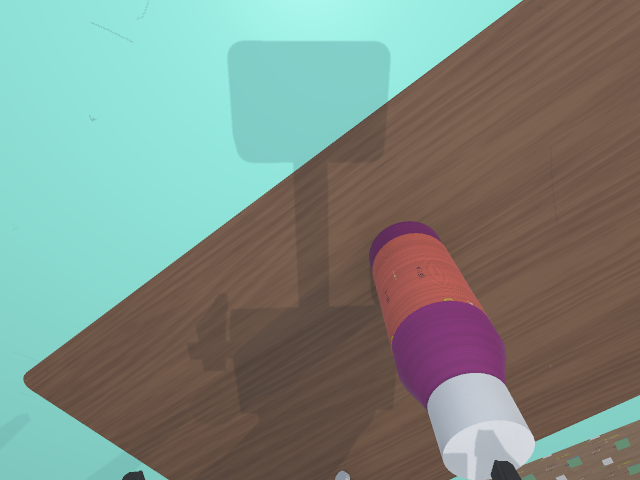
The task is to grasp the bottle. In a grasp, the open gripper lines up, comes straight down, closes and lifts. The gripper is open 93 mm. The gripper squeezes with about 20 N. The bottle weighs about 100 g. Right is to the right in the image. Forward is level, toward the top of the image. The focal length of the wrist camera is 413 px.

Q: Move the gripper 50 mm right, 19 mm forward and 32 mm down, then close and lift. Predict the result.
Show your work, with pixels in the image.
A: Open fingertips: [327, 337] and [617, 330]
Their height above the table: 103 mm
Way in: clear.
Between the pads: nothing. They close 11 mm to the side of it.
Answer: The fingers miss it, and close on air.

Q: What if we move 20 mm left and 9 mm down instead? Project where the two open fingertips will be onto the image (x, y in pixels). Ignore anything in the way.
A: [83, 448] and [409, 439]

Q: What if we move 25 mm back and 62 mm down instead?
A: [207, 373] and [424, 367]

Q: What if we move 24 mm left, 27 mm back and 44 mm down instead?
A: [137, 412] and [374, 405]

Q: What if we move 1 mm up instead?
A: [144, 479] and [493, 469]

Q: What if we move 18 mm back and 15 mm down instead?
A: [172, 464] and [462, 456]

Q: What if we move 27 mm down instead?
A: [174, 396] and [458, 388]
